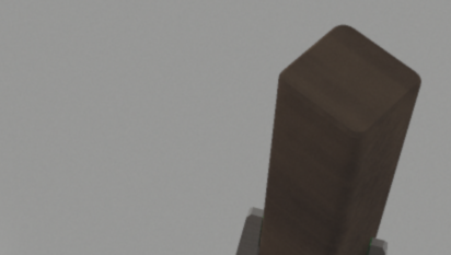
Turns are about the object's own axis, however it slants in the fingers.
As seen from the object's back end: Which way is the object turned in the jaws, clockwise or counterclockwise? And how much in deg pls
26° counterclockwise
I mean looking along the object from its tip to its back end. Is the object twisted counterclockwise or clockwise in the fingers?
Clockwise
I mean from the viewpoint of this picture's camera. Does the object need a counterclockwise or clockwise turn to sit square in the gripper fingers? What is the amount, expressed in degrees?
26° counterclockwise
